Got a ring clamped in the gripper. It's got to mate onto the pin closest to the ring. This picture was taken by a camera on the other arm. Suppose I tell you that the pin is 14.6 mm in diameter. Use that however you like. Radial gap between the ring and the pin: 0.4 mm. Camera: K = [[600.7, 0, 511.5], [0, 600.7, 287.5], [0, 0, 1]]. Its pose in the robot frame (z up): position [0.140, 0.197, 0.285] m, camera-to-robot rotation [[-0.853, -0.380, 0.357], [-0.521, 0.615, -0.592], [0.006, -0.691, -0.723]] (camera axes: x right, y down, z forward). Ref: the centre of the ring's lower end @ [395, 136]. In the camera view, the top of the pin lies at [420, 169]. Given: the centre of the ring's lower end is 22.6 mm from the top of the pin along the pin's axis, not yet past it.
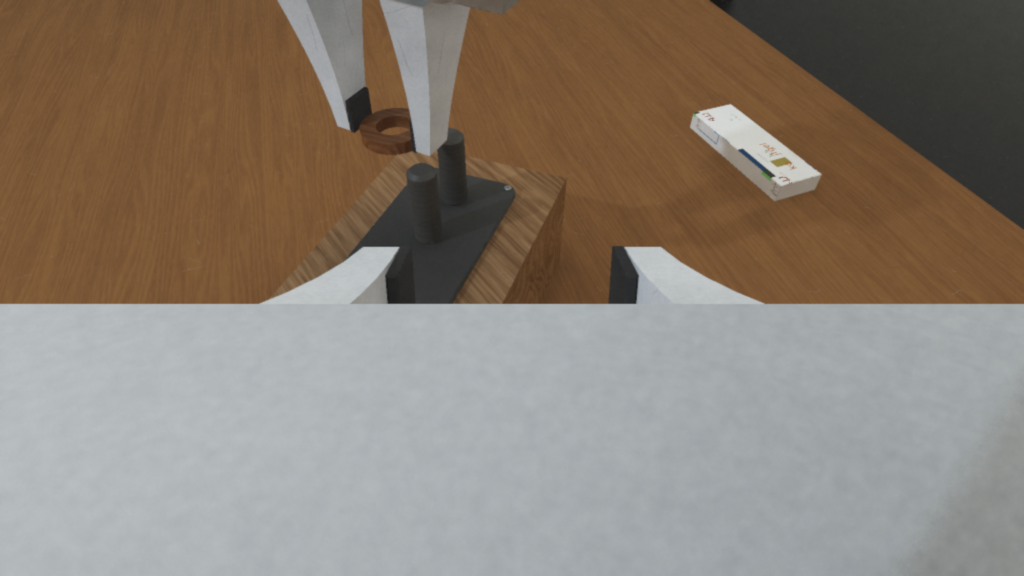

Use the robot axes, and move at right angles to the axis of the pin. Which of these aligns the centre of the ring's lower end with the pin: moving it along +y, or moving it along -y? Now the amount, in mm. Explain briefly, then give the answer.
Move right ≈ 9.4 mm, along [-0.74, -0.68, 0.00]
Move to the far side ≈ 5.6 mm, along [0.68, -0.74, 0.00]
y: 9.4 × -0.68 + 5.6 × -0.74 = -10.5 mm
Answer: -y, 10.5 mm

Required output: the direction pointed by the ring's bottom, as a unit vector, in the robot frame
[-0.01, -0.01, -1.00]

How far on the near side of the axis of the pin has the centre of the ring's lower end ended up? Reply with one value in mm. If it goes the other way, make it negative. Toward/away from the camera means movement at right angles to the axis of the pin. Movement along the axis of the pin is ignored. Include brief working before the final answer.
Bottom at [395, 136], pin at [420, 169]
Gap along the axis ≈ 22.6 mm
Pushed straight on, it lands at [401, 178]
Its miss has a component of 6.9 px to the near side
Scale that way ≈ 1.23 px/mm
Offset = 6.9 / 1.23 = 5.6 mm
Answer: 5.6

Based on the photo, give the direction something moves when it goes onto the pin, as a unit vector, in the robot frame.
[0.00, 0.00, -1.00]

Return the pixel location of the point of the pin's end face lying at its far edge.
[419, 163]

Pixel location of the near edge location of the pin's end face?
[421, 175]

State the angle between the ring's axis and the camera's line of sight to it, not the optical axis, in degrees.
59°

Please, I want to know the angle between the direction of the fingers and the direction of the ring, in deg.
2°
